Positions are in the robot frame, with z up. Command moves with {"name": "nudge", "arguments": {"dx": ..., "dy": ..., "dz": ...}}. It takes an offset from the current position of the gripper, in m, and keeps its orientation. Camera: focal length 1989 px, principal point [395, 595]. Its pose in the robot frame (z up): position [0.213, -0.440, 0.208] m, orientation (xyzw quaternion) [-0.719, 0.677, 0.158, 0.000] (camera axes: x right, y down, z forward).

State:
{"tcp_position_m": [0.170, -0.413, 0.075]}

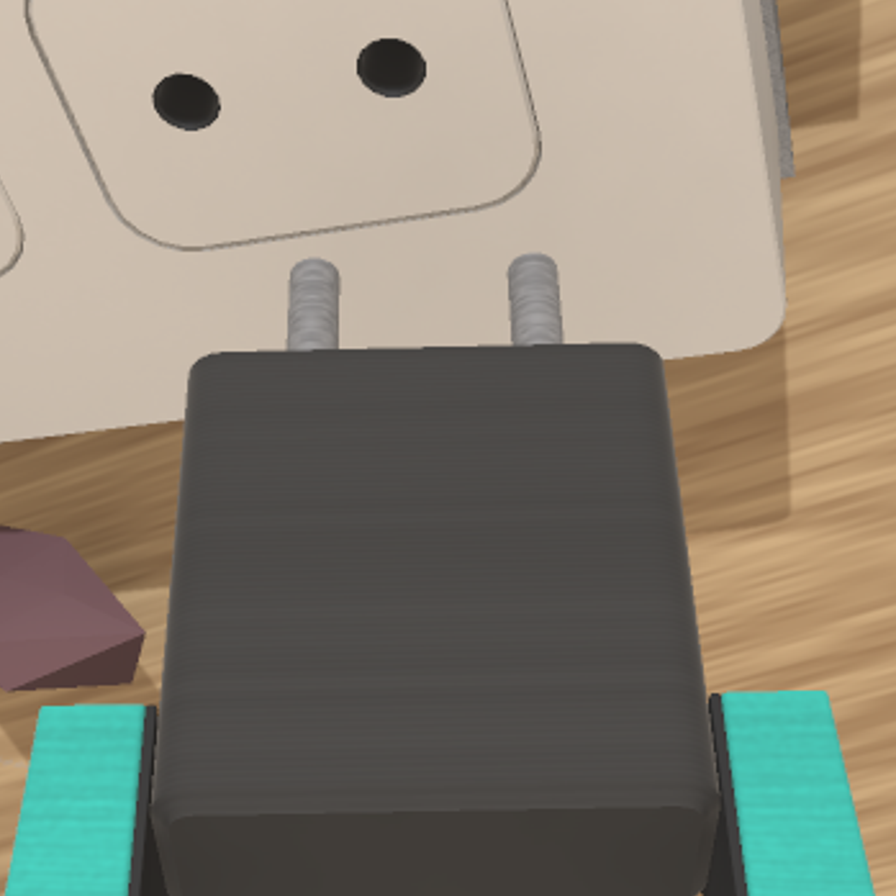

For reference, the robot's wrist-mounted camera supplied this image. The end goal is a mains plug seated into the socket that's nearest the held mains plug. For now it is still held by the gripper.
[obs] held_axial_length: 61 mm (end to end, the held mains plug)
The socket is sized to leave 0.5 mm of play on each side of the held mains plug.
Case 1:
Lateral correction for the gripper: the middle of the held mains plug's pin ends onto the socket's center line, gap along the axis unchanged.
{"name": "nudge", "arguments": {"dx": 0.008, "dy": 0.012, "dz": 0.008}}
